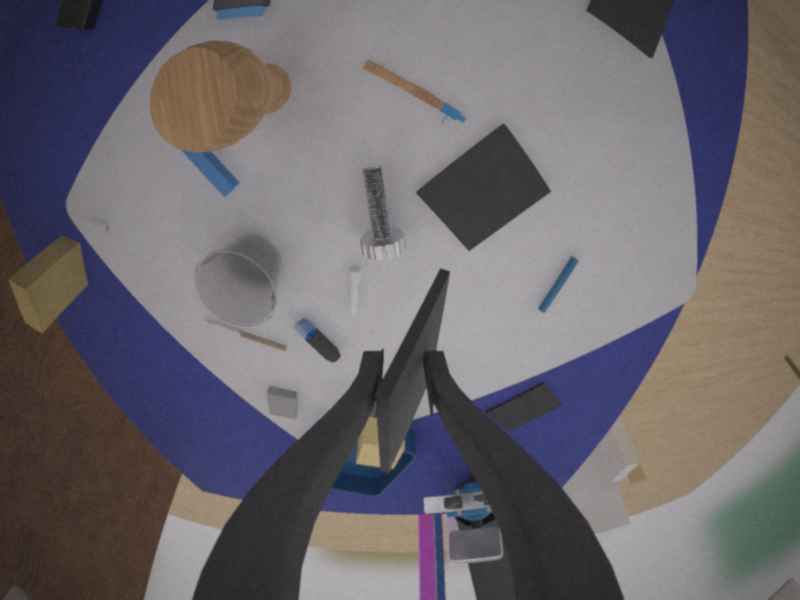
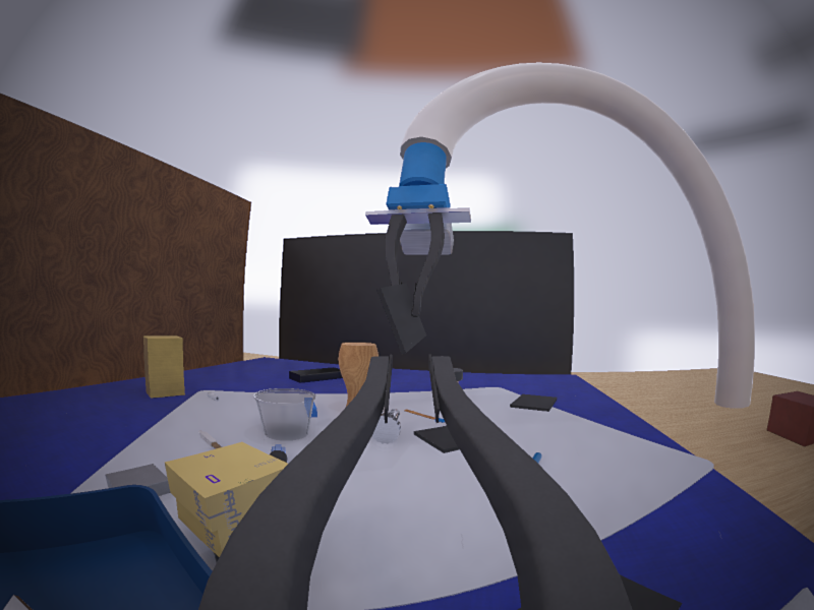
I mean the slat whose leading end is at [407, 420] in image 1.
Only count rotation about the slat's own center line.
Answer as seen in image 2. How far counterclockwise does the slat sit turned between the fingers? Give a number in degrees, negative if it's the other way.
22
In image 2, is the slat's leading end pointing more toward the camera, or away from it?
Toward
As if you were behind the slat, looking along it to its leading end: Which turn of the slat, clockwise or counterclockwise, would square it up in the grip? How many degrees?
Counterclockwise, 22°
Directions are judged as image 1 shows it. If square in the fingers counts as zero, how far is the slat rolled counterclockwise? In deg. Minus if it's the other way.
-22
